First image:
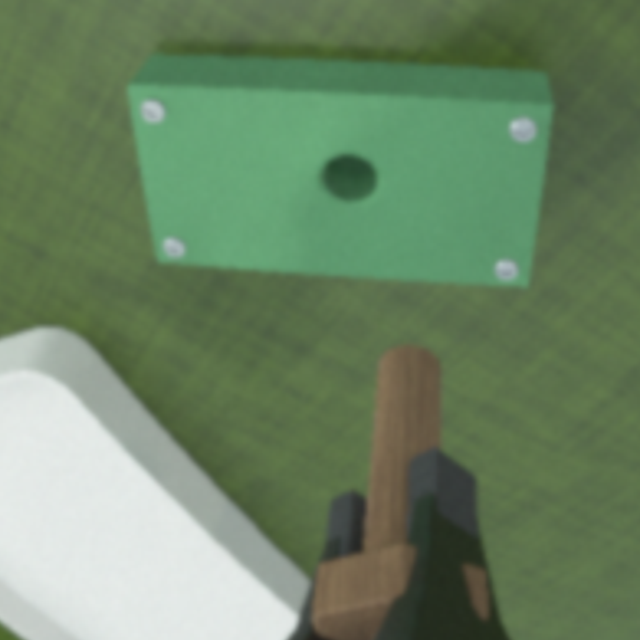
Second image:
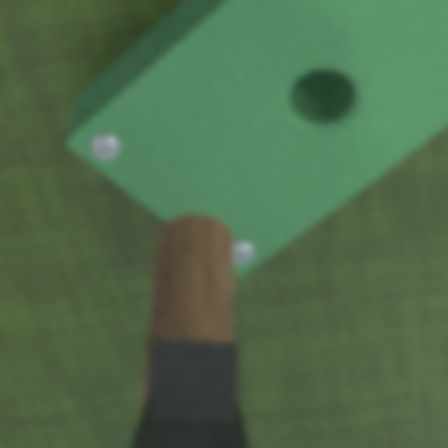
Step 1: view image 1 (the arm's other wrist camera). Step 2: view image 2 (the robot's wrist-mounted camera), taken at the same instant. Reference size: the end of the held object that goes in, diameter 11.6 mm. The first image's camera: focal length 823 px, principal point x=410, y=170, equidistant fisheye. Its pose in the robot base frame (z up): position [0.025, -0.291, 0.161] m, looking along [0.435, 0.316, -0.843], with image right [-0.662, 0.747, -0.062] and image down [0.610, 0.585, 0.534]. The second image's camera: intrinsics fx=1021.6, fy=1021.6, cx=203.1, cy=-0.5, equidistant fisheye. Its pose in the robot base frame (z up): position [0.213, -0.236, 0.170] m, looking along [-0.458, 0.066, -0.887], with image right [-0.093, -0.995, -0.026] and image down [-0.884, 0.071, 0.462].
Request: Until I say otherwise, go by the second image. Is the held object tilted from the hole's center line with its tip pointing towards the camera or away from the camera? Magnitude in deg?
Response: towards, 2.9°

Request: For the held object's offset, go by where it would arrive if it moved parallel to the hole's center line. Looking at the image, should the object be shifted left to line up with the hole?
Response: No
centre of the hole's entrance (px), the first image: x=349, y=180
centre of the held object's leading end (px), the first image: x=409, y=367
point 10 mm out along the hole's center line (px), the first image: x=343, y=207
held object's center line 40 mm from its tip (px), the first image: x=402, y=547
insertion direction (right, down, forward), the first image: [0.06, -0.53, 0.84]
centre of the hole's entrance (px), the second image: x=322, y=99
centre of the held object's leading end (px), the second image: x=194, y=241
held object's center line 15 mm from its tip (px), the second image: x=191, y=315
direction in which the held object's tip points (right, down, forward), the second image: [0.03, -0.51, 0.86]
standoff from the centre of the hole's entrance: 39 mm
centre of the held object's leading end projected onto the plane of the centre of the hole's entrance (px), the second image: x=201, y=100
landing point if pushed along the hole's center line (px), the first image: x=420, y=242

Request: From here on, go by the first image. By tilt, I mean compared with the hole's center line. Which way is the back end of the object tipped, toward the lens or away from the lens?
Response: Toward the lens

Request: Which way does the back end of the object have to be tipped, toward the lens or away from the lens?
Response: Away from the lens
